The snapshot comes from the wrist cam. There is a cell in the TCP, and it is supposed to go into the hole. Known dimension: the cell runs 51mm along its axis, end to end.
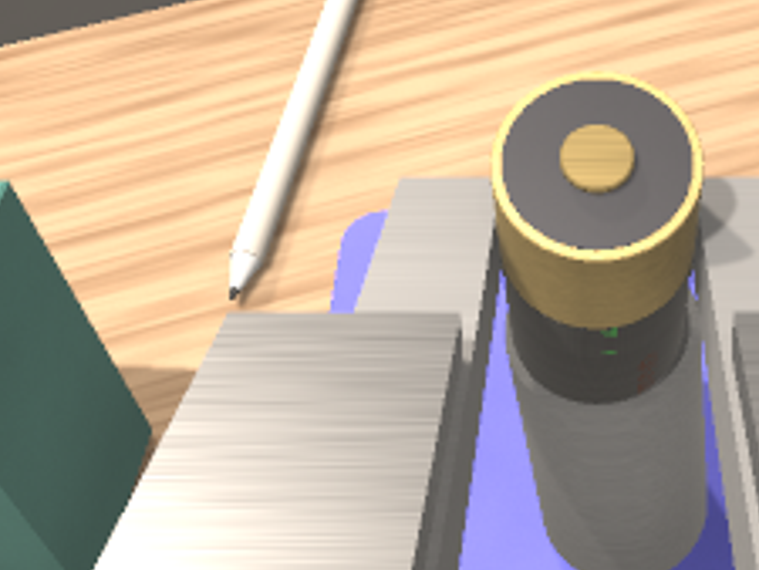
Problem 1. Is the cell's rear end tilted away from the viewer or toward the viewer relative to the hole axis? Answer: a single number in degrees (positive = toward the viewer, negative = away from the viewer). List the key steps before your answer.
Lower end at (597, 319)
50 mm back along its center line: (597, 160)
If it were straight, that would be at (568, 100)
The difference has a component of 58.3 px toward the viewer
At about 6.25 px/mm, that's 58.3 / 6.25 = 9.3 mm
Its rear end leans asin(9.3 / 50) = 11° that way, so its lower end points away from the viewer
=> +11
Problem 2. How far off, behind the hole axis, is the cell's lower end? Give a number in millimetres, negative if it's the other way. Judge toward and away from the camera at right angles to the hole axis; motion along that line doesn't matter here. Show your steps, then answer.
Lower end at (597, 319), hole at (601, 325)
Gap along the axis ≈ 3.4 mm
Pushed straight in, it lands at (598, 332)
Its miss has a component of 6.3 px toward the viewer
Scale that way ≈ 5.72 px/mm
Offset = 6.3 / 5.72 = 1.1 mm
=> -1.1
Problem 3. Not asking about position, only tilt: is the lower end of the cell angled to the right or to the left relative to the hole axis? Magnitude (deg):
Left, 3°
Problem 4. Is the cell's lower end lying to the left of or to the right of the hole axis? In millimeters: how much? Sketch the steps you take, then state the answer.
Lower end at (597, 319), hole at (601, 325)
Gap along the axis ≈ 3.4 mm
Pushed straight in, it lands at (598, 332)
Its miss has a component of 4.1 px to the left
Scale that way ≈ 6.61 px/mm
Offset = 4.1 / 6.61 = 0.6 mm
=> Left, 0.6 mm
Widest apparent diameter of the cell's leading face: 173 px
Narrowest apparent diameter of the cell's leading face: 163 px
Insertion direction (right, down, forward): [0.07, 0.70, 0.71]
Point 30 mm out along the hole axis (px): (587, 205)
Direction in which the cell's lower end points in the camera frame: [0.00, 0.56, 0.83]
